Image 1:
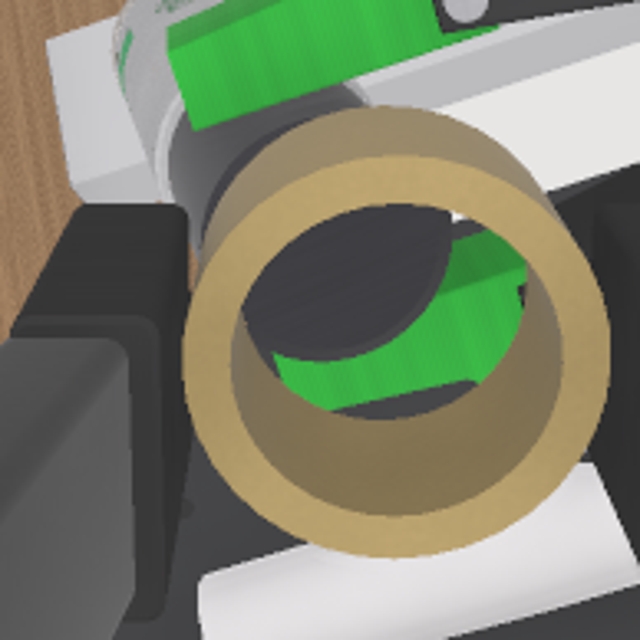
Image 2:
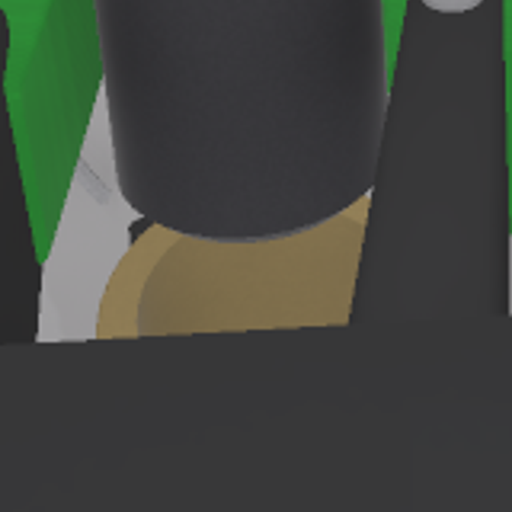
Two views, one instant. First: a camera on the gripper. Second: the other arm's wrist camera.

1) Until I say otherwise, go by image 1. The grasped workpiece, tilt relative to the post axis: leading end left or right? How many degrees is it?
right, 9.5°
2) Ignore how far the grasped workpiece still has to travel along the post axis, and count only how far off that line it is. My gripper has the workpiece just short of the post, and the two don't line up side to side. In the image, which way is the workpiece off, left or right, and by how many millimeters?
Right, 2 mm
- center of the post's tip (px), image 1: (331, 246)
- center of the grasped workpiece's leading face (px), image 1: (382, 286)
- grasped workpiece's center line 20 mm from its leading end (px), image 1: (395, 357)
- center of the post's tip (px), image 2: (256, 169)
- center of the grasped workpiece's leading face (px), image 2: (275, 304)
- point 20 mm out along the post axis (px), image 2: (273, 347)
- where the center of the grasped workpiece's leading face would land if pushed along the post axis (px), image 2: (264, 182)
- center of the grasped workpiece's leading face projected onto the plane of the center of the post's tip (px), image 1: (353, 247)
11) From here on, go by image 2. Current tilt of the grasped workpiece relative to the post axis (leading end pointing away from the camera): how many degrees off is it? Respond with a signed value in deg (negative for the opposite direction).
-9.3
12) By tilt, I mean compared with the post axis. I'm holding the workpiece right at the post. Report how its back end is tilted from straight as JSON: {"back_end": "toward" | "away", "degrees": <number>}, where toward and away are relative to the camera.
{"back_end": "away", "degrees": 9.3}
